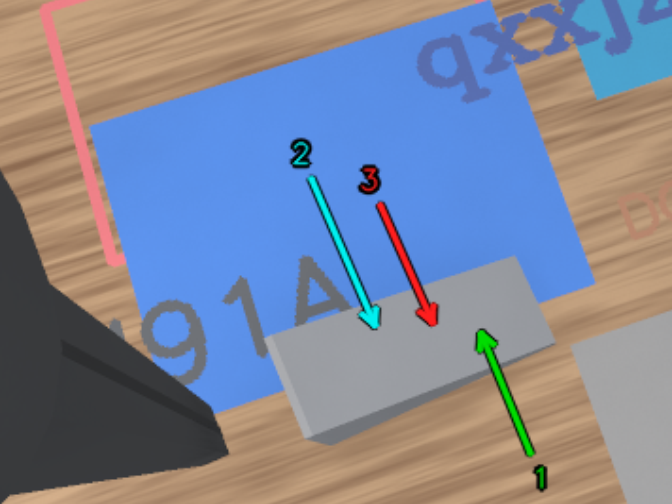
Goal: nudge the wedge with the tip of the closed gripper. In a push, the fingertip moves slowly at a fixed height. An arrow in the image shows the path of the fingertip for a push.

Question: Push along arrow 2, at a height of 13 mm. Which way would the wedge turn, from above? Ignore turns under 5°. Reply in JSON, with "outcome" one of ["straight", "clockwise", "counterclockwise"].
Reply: {"outcome": "straight"}
